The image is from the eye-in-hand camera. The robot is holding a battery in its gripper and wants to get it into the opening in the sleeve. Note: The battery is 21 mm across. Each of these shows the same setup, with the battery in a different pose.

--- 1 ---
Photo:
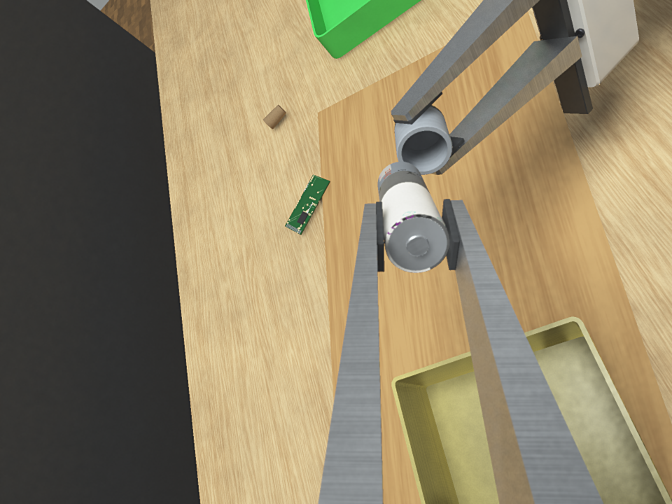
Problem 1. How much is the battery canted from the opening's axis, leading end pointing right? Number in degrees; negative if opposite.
-4
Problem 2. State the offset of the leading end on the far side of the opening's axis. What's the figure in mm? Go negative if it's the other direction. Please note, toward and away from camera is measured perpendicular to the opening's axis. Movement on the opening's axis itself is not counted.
7
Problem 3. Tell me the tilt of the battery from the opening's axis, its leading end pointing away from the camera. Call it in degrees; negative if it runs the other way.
17
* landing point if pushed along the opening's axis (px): [398, 170]
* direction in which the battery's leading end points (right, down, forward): [0.04, -0.43, 0.90]
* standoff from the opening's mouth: 12 mm

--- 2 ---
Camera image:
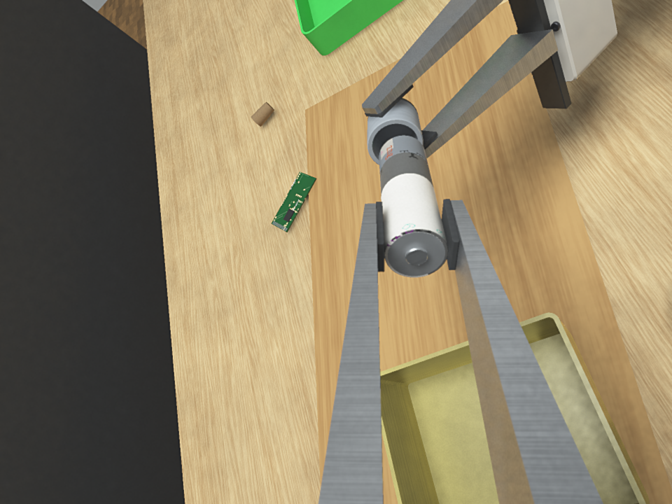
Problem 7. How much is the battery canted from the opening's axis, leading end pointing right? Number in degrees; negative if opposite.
-1
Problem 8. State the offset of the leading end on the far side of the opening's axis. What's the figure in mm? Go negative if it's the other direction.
2
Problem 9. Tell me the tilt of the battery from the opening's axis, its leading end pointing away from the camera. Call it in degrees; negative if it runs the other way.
3
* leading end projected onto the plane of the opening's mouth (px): [400, 147]
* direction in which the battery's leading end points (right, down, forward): [0.04, -0.64, 0.77]
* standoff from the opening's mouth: 9 mm

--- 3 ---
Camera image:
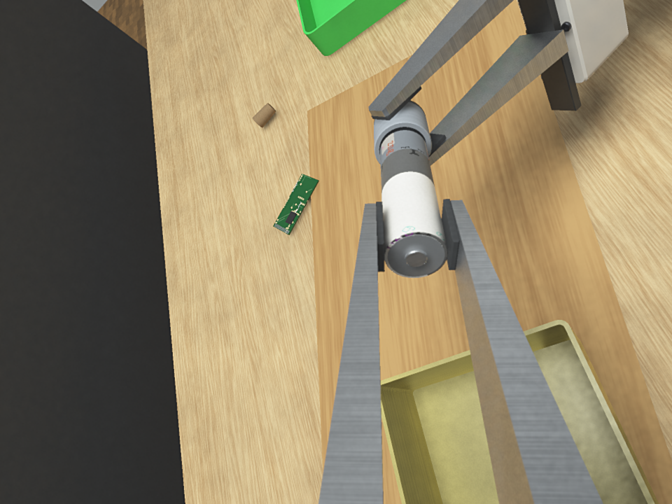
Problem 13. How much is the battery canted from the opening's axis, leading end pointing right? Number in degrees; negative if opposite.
0
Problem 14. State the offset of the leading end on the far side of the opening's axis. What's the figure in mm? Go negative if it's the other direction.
0
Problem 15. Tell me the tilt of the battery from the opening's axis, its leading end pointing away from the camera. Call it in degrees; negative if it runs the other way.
0
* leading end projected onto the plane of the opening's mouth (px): [402, 148]
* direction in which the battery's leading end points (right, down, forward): [0.04, -0.68, 0.73]
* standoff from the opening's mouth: 2 mm

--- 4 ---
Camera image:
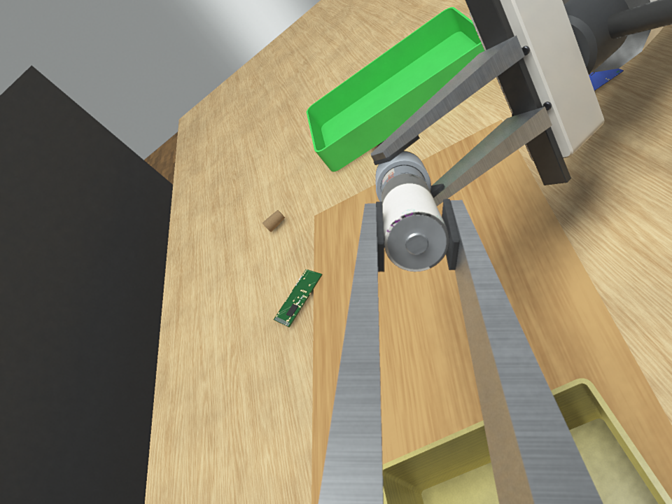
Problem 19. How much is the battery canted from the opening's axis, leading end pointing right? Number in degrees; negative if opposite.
0
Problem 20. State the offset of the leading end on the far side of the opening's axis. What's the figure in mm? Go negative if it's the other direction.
0
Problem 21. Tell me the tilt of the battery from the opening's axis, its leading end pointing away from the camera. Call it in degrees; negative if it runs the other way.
0
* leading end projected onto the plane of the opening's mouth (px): [403, 187]
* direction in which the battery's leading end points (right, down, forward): [0.06, -0.40, 0.91]
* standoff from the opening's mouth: 1 mm
